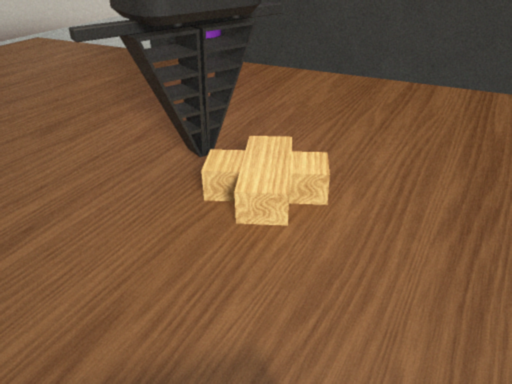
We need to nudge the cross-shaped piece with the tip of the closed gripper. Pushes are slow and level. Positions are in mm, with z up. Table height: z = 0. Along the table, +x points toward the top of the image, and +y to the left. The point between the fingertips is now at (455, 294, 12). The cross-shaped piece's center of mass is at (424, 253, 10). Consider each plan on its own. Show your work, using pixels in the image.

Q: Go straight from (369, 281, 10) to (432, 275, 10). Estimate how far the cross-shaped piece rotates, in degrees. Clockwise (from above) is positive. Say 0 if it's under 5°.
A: Center of mass: (266, 176)
Path: (208, 231) to (228, 169)
Looking along the push, its line passes 23 mm left of the center of mass.
Pushing on the left turns it clockwise.
Answer: 29

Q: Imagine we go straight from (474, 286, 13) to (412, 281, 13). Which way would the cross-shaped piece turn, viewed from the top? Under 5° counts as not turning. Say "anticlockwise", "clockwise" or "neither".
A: Center of mass: (266, 176)
Path: (215, 136) to (215, 182)
Looking along the push, its line passes 29 mm right of the center of mass.
Pushing on the right turns it counterclockwise.
Answer: anticlockwise

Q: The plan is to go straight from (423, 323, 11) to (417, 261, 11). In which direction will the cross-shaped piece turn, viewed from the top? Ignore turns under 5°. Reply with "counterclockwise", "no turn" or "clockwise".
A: Center of mass: (266, 176)
Path: (144, 176) to (251, 180)
Looking along the push, its line passes 8 mm right of the center of mass.
Pushing on the right turns it counterclockwise.
Answer: counterclockwise

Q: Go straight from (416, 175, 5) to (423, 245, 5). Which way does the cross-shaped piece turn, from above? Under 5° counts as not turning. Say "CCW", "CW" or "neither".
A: Center of mass: (266, 176)
Path: (405, 187) to (280, 183)
Looking along the push, its line passes 1 mm left of the center of mass.
That leaves almost no lever to turn it.
Answer: neither

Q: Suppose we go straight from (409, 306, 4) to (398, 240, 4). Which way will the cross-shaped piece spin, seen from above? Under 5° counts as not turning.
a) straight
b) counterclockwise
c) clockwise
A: Center of mass: (266, 176)
Path: (170, 198) to (292, 207)
Looking along the push, its line passes 24 mm right of the center of mass.
Pushing on the right turns it counterclockwise.
Answer: b

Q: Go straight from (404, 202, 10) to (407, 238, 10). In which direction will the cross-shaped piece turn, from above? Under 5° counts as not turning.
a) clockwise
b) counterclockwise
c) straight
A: Center of mass: (266, 176)
Path: (361, 192) to (293, 190)
Looking along the push, its line passes 16 mm left of the center of mass.
Pushing on the left turns it clockwise.
Answer: a

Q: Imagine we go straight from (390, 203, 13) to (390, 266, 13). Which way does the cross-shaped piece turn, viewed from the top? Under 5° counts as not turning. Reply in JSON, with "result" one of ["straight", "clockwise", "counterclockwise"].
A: Center of mass: (266, 176)
Path: (366, 201) to (241, 202)
Looking along the push, its line passes 34 mm left of the center of mass.
Pushing on the left turns it clockwise.
Answer: {"result": "clockwise"}

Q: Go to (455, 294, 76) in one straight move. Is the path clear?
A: Path of the gripper's tip: (200, 151) to (190, 47)
Height above the table: 12 mm to 76 mm
Nothing is in the way.
Answer: Yes
